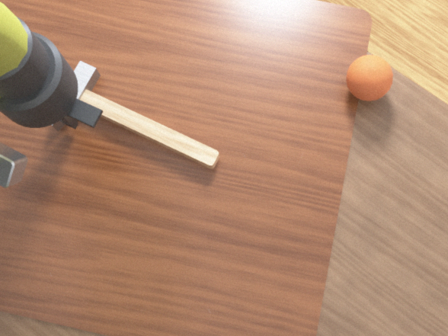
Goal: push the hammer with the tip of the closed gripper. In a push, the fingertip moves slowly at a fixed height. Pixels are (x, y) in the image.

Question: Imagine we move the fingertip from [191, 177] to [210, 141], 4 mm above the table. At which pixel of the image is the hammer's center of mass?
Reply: [85, 96]

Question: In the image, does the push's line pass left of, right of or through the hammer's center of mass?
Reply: Right of it

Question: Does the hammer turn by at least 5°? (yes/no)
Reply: yes
